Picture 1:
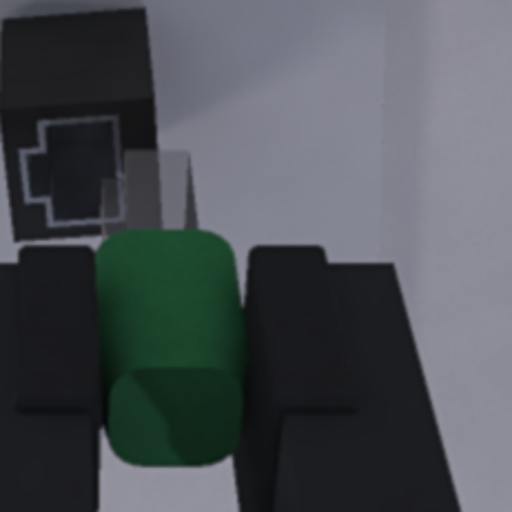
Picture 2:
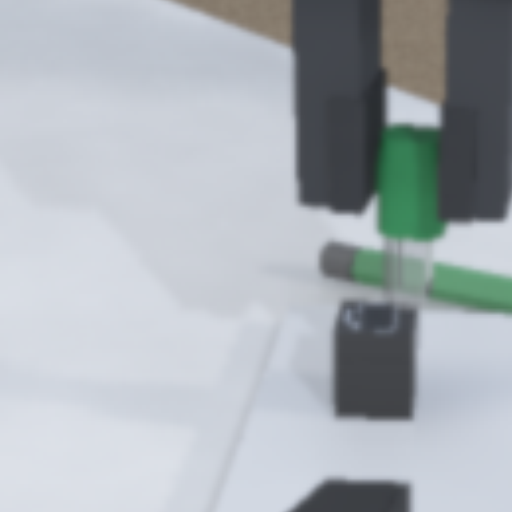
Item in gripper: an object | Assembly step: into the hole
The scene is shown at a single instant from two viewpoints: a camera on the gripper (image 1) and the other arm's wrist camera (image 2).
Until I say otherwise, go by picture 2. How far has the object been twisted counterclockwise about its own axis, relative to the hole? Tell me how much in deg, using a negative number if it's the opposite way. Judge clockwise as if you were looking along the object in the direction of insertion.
-5
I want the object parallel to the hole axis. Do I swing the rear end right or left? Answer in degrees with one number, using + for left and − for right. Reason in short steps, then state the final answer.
Tip at (412, 298)
30 mm back along its center line: (413, 156)
If it were straight, that would be at (413, 156)
The difference has a component of 0.0 px left
At about 5.13 px/mm, that's 0.0 / 5.13 = 0.0 mm
Its rear end leans asin(0.0 / 30) = 0° that way
So: 0
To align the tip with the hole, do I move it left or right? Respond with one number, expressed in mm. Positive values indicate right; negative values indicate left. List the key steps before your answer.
Tip at (412, 298), hole at (376, 317)
Gap along the axis ≈ 4.8 mm
Pushed straight in, it lands at (412, 320)
Its miss has a component of 35.5 px right
Scale that way ≈ 4.86 px/mm
Offset = 35.5 / 4.86 = 7.3 mm
So: -7.3
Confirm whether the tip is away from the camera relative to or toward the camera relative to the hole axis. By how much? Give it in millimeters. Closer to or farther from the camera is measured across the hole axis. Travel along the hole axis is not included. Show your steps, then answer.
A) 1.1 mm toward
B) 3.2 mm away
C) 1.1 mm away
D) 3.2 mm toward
Picture 2: tip at (412, 298), hole at (376, 317)
Picture 1: tip at (154, 196), hole at (82, 172)
Let g be the gap along the axis, d the offset away from picture 2's camera, and s the offset to the right in picture 2
s ≈ 7.3 mm
In picture 2 it looks 3.9 mm out along the axis: 0.92 g + 0.4 d - 0.01 s = 3.9
In picture 1 it looks 2.8 mm out along the axis: 0.55 g - 0.83 d - 0.1 s = 2.8
Solving: g = 4.8 mm, d = -1.1 mm
So: A
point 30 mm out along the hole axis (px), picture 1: (88, 350)
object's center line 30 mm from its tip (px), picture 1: (171, 383)
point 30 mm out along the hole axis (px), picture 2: (376, 177)
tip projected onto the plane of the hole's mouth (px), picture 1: (152, 171)
